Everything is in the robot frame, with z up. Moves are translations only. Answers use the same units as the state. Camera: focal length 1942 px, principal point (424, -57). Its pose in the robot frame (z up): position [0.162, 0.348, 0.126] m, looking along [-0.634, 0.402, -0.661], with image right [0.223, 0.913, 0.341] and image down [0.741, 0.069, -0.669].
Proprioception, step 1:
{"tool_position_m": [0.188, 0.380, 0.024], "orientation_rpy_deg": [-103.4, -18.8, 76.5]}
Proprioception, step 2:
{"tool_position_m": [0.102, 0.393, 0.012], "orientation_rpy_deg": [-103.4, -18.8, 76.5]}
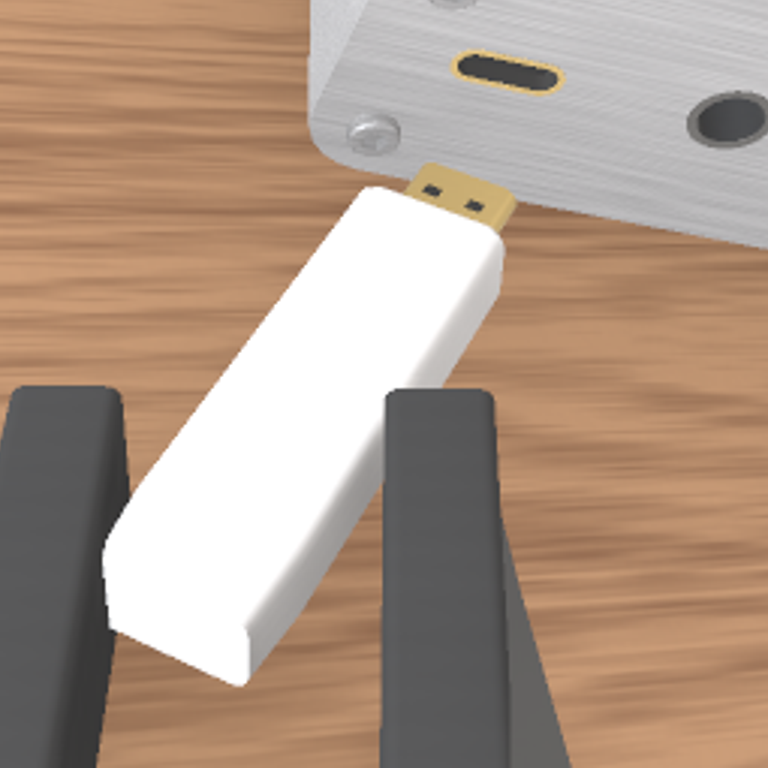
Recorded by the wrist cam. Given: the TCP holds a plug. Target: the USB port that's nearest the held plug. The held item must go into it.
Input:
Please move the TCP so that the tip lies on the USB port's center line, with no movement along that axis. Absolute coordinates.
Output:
[0.102, 0.395, 0.017]
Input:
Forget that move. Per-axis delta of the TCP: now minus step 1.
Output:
[-0.086, 0.013, -0.012]
